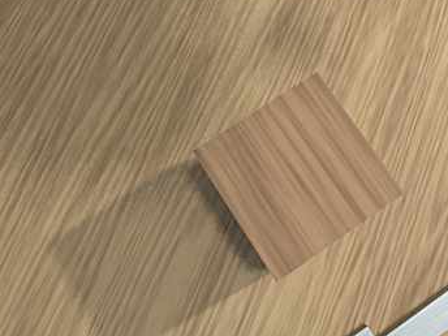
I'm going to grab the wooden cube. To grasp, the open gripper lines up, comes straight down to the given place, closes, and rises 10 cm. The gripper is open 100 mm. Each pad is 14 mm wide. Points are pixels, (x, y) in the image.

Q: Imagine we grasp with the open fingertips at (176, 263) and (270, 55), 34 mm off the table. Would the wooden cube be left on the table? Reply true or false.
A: true
